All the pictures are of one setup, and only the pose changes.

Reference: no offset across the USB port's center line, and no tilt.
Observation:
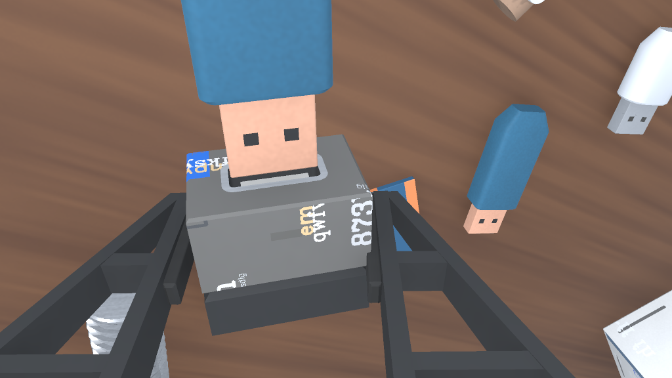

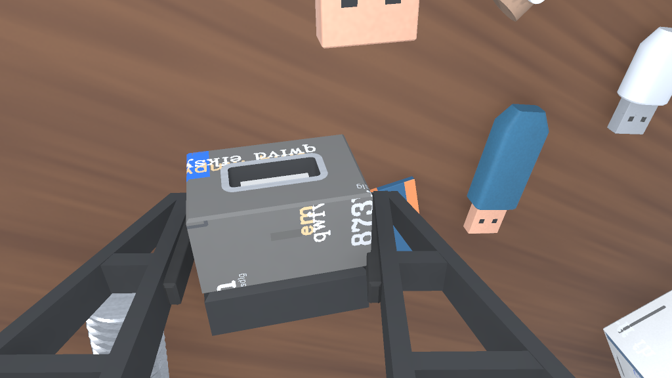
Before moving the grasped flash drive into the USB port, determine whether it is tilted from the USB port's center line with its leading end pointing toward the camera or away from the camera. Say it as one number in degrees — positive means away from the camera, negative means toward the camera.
0
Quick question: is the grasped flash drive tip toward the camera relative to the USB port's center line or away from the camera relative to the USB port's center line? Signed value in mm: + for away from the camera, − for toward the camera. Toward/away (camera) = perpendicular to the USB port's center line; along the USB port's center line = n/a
2.6
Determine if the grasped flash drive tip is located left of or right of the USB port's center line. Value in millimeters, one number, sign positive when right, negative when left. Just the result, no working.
13.0
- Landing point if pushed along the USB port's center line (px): [363, 158]

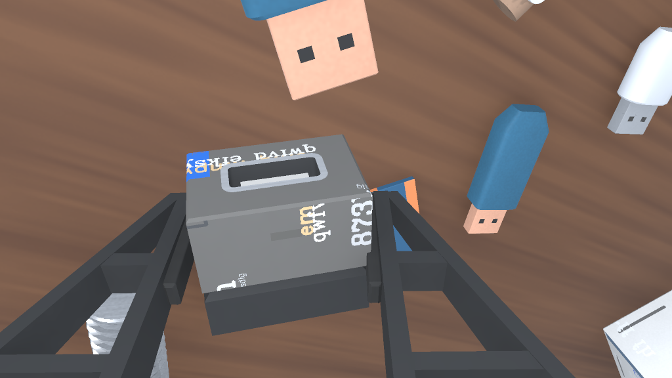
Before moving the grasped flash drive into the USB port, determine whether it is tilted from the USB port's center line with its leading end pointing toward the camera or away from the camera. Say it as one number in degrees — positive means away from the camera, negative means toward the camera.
1
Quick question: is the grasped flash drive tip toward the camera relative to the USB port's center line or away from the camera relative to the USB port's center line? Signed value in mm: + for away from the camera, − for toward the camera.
4.0
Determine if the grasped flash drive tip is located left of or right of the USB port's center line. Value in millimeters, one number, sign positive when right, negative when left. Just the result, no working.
8.9
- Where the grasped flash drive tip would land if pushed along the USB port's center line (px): [334, 153]

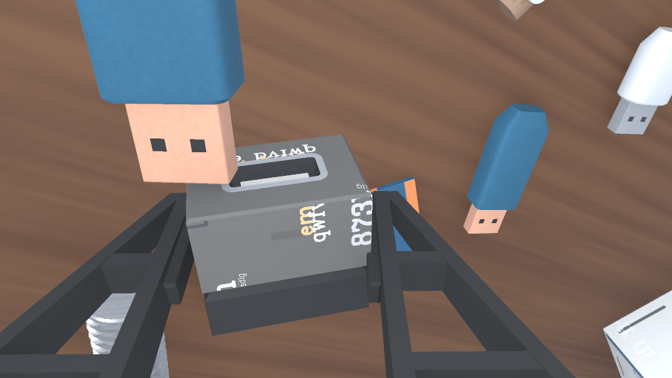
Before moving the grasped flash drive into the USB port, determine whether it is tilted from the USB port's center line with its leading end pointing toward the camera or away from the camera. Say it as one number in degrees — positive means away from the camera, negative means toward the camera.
-6
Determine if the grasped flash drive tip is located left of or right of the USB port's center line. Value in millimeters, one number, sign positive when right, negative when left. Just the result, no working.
-11.2
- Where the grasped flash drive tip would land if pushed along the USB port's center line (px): [192, 181]

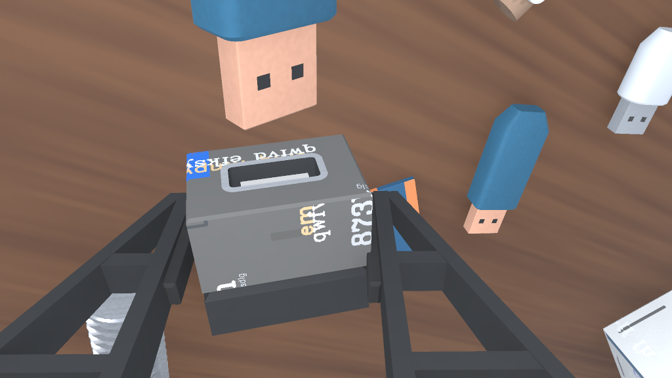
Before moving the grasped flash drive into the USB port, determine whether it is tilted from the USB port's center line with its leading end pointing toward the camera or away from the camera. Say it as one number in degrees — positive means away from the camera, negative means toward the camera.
-2
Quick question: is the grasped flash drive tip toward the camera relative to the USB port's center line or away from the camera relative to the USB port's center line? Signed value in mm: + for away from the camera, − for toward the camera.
1.4
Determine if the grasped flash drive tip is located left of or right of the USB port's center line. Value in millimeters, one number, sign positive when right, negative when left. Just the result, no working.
0.6
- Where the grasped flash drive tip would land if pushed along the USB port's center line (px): [277, 166]

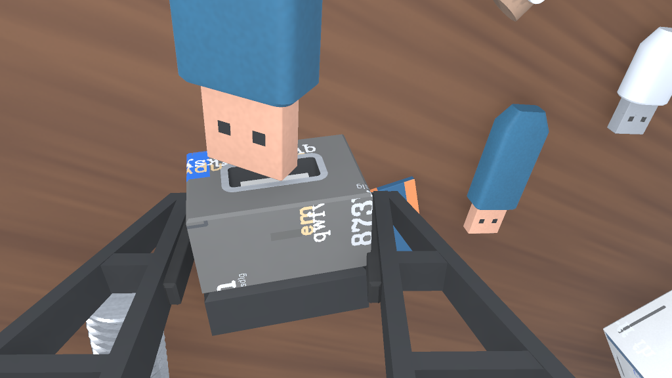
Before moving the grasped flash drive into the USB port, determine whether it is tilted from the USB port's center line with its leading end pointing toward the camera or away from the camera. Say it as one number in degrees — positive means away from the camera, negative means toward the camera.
1
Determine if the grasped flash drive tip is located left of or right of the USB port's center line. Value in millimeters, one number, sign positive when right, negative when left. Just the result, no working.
-2.8
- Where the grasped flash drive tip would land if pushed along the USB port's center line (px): [253, 173]

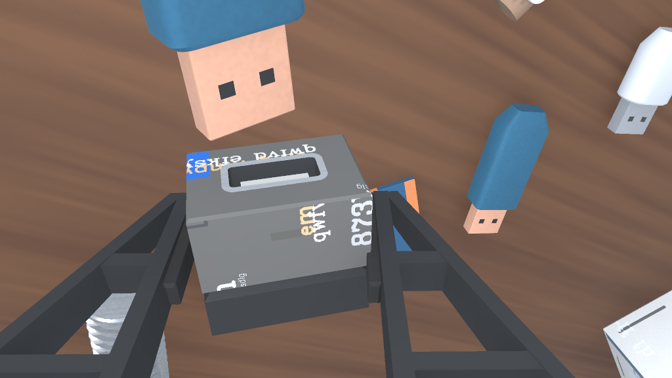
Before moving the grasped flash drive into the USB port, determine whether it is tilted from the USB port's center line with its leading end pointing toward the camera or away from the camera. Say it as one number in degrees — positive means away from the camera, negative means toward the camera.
0
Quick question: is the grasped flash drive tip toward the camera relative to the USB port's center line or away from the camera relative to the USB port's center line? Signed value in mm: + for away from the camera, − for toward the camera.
-2.1
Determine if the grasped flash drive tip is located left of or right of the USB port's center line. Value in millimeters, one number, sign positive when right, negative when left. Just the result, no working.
-2.8
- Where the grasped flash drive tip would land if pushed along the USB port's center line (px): [254, 182]

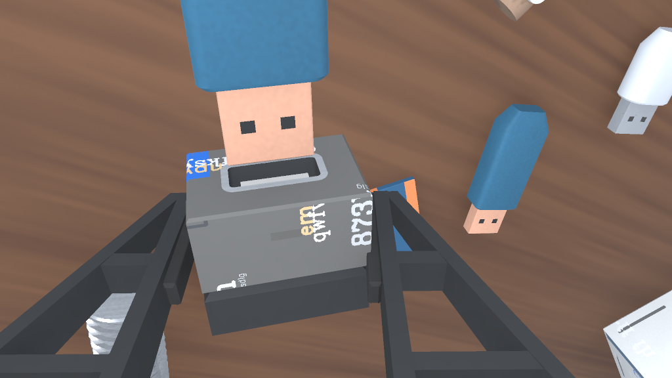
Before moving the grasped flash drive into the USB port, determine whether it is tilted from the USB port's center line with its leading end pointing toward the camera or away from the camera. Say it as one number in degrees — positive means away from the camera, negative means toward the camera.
0
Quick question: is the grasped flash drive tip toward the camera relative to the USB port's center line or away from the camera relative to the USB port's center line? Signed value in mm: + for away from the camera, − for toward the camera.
1.5
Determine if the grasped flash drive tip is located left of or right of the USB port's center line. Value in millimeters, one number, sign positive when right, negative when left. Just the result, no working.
-0.3
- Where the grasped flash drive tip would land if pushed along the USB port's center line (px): [271, 166]
